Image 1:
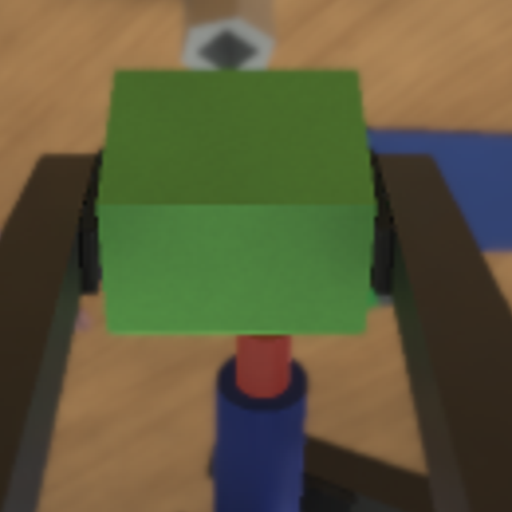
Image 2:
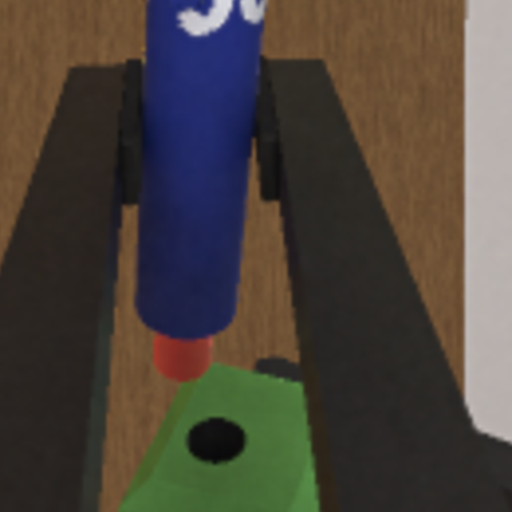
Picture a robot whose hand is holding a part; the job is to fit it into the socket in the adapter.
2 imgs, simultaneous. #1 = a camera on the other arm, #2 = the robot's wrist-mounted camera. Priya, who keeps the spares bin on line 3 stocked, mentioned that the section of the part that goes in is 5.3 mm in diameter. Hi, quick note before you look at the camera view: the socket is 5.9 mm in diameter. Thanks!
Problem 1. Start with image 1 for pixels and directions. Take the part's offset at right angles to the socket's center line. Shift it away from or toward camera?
Toward
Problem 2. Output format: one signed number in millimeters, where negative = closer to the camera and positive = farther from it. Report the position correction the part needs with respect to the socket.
-2.8
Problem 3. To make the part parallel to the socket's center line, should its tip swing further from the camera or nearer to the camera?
nearer
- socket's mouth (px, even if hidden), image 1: (255, 260)
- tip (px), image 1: (265, 323)
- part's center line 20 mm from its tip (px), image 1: (257, 473)
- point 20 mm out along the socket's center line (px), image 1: (254, 413)
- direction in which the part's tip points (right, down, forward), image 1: [0.03, -0.84, -0.54]
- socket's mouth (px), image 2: (216, 440)
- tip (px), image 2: (181, 362)
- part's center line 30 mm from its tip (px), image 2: (200, 91)
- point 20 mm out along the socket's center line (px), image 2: (211, 283)
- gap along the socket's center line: 10.5 mm
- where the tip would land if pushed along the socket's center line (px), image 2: (185, 441)
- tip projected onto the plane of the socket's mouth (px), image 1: (266, 240)
